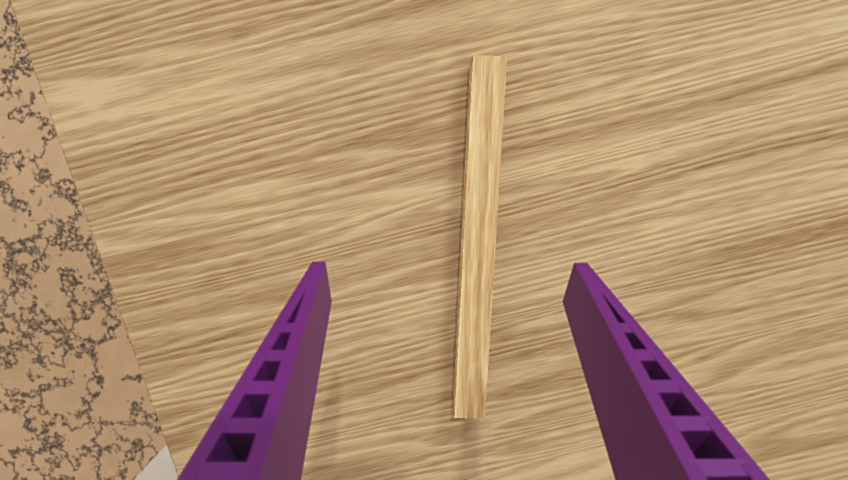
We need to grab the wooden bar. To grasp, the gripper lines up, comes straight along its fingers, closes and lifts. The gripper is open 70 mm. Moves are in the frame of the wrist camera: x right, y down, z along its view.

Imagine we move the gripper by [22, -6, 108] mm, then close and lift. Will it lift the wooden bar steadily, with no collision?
Yes.

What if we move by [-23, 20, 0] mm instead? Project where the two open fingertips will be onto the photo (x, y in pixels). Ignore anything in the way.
[249, 350] and [489, 350]

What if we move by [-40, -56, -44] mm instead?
[69, 12] and [436, 18]

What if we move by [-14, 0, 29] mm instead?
[307, 274] and [502, 274]

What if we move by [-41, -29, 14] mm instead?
[211, 189] and [427, 190]
